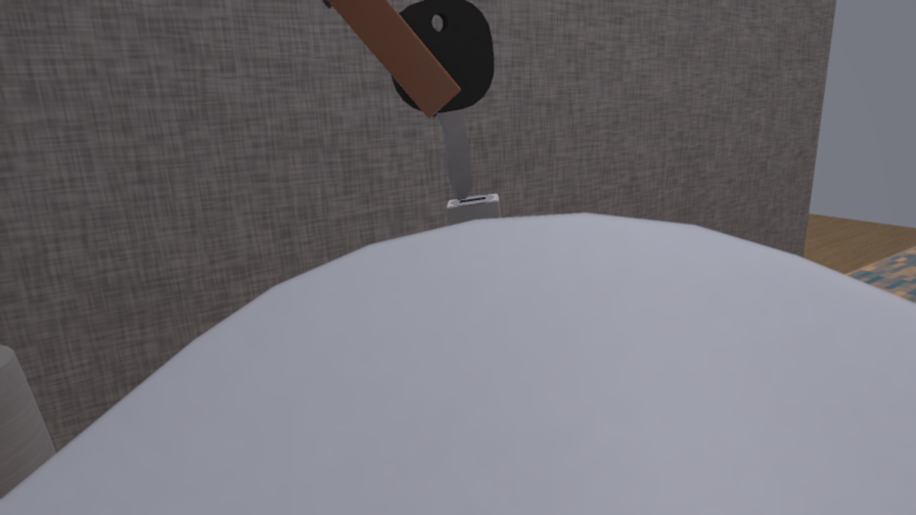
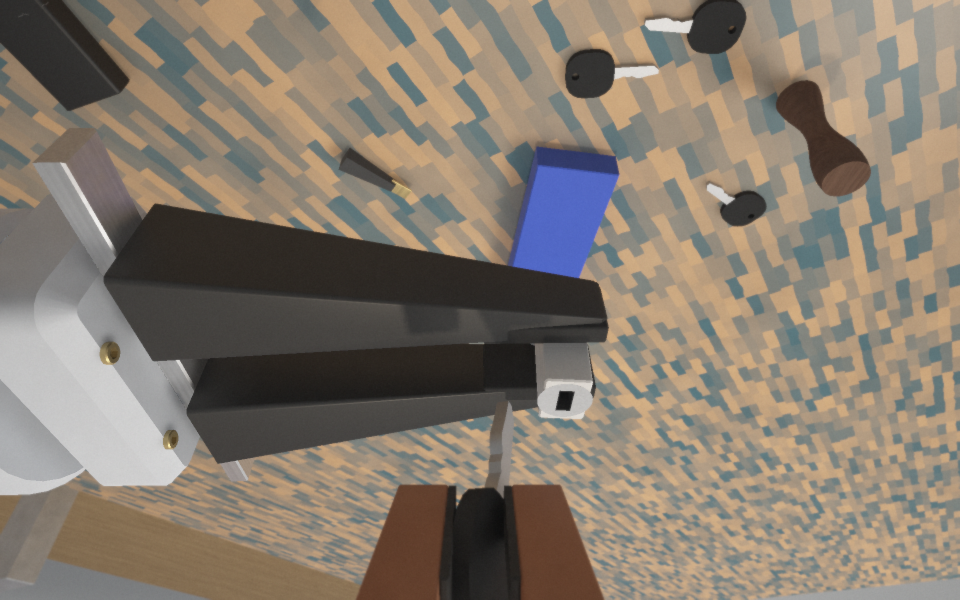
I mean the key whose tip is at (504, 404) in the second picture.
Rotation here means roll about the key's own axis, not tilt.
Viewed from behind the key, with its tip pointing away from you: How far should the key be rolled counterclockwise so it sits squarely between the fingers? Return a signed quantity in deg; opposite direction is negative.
-21.0
